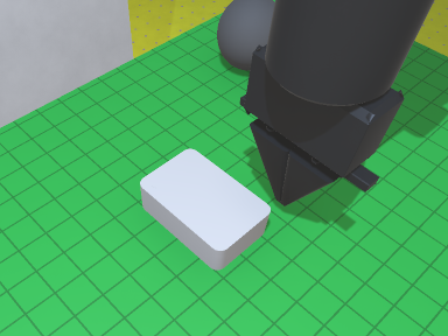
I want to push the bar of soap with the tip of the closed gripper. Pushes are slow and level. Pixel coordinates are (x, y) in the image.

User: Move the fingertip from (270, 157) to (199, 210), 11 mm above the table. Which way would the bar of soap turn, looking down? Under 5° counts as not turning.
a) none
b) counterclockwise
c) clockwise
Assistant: a
